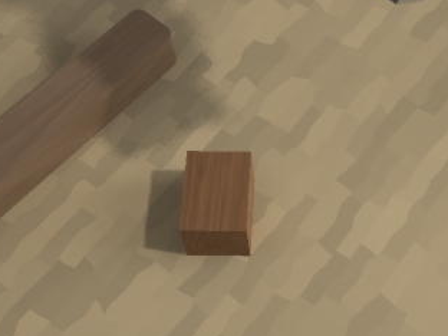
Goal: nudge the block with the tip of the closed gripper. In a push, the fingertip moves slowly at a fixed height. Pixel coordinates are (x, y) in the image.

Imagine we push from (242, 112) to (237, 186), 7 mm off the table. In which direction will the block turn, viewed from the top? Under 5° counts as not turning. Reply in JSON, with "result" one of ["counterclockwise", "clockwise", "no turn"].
{"result": "clockwise"}
